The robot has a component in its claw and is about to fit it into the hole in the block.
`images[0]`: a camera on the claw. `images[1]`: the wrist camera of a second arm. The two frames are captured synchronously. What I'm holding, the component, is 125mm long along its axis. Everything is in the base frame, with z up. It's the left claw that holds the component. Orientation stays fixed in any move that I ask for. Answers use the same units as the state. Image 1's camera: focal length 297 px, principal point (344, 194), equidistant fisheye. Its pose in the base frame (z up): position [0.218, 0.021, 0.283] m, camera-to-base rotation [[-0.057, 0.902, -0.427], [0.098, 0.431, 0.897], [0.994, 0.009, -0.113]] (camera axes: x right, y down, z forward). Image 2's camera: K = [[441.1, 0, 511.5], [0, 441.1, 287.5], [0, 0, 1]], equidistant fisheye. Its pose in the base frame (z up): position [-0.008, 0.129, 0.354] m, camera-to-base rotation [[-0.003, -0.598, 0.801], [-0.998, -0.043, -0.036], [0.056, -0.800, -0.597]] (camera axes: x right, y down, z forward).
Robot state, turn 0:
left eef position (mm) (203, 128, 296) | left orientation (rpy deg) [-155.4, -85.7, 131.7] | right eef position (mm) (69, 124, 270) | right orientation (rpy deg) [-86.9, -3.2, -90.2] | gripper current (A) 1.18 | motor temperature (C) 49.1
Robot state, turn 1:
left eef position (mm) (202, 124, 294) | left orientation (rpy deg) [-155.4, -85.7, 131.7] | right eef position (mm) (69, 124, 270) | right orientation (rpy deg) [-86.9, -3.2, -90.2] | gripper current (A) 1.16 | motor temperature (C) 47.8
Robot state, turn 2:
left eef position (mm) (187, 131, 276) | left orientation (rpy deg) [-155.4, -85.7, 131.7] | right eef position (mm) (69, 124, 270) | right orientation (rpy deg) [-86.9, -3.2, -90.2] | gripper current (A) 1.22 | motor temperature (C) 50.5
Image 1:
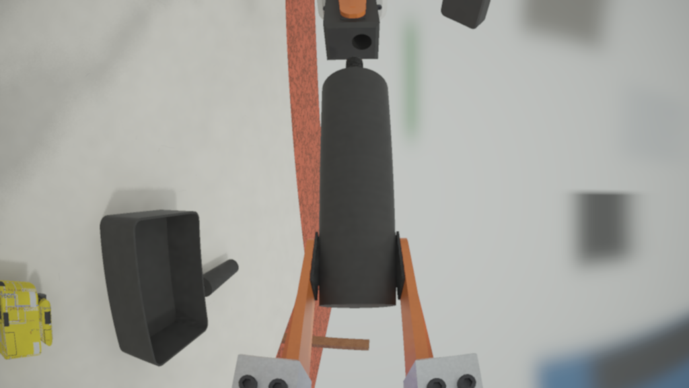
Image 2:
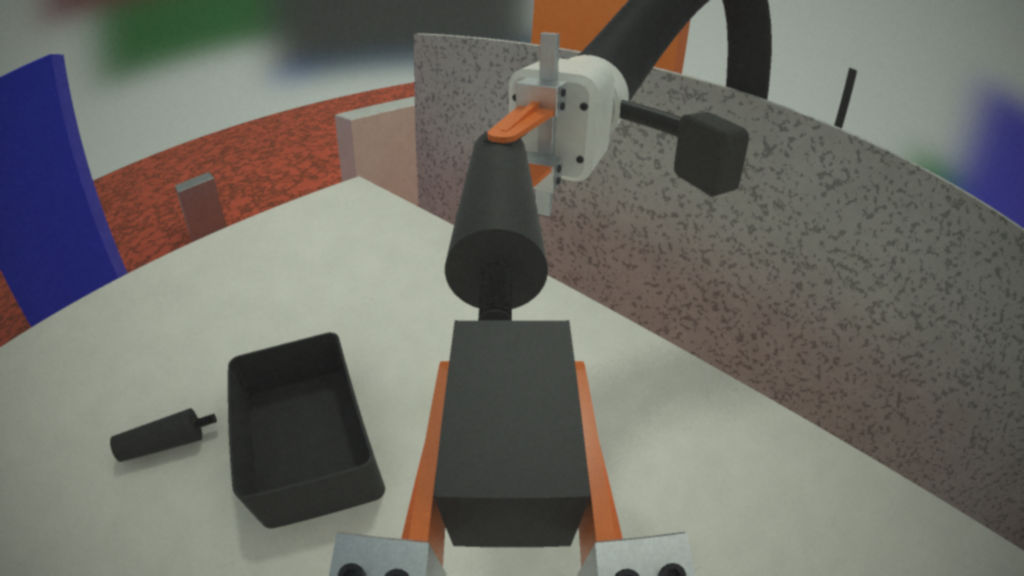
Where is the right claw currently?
(69, 124, 270)
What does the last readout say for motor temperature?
50.5 C
